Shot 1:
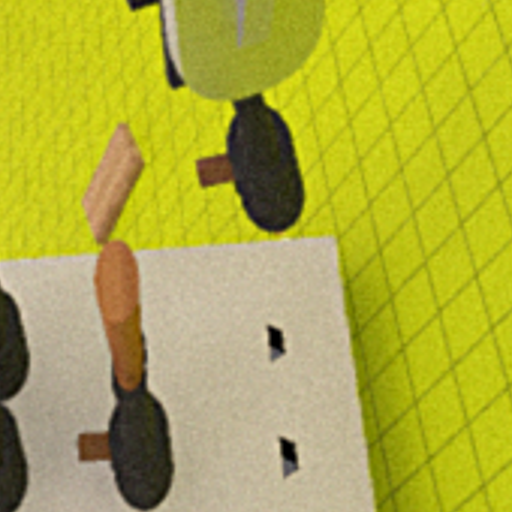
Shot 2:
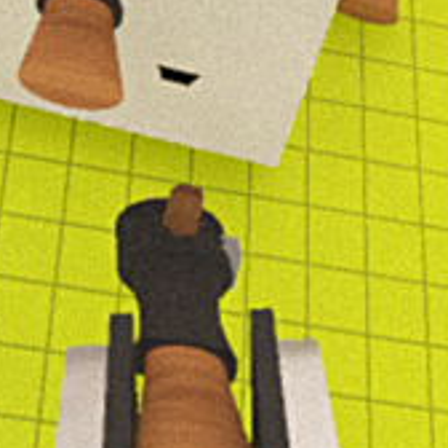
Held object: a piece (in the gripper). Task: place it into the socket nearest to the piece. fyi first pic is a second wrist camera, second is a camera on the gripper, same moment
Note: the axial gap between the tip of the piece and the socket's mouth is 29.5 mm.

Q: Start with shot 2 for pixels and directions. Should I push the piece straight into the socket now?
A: No. Swing the piece's back end 3° to the left and 8° further from the camera, pivoting on its tip. Roll it 4° clockwise, as seen from its back end. Shift the piece 2 mm to the right. Then slide it straight in.

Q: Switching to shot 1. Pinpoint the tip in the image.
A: (280, 223)

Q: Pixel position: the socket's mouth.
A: (276, 342)

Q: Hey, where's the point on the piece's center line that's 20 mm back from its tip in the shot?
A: (253, 120)

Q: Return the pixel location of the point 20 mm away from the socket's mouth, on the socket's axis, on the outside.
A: (275, 258)

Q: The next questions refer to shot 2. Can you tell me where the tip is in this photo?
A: (167, 204)

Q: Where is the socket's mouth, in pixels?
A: (177, 76)

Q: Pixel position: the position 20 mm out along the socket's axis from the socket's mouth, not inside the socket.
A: (179, 158)

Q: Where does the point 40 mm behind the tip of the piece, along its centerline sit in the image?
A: (191, 415)

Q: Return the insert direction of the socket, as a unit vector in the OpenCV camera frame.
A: [0.00, -0.38, 0.93]

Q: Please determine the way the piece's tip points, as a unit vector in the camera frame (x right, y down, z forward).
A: [-0.04, -0.24, 0.97]

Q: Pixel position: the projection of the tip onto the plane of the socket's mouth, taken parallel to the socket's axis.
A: (165, 77)

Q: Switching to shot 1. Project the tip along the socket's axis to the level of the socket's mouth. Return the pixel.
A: (281, 351)
